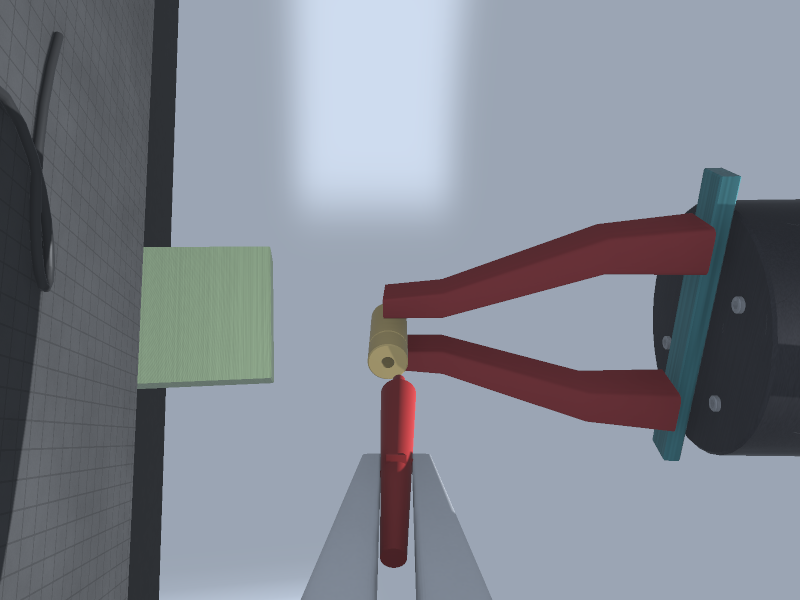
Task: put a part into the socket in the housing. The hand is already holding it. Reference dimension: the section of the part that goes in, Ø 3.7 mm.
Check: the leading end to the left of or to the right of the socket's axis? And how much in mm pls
right, 3 mm

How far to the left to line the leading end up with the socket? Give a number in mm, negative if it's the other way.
3

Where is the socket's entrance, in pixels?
(387,362)

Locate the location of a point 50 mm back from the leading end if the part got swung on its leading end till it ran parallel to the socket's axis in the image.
(399,507)

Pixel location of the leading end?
(398,379)

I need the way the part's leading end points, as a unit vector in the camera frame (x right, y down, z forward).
[0.02, -0.42, 0.91]

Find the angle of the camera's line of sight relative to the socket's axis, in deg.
31°

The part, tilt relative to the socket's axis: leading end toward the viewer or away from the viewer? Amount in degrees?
toward, 1°

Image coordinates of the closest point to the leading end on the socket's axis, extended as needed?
(387,379)

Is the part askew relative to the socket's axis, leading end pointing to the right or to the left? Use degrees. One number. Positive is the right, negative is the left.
1

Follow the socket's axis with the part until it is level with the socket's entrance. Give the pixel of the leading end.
(398,361)

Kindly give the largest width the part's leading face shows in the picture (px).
11 px

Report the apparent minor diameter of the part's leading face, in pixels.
9 px

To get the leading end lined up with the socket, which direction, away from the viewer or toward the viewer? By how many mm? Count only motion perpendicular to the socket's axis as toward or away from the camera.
0 mm

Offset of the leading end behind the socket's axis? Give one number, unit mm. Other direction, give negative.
0
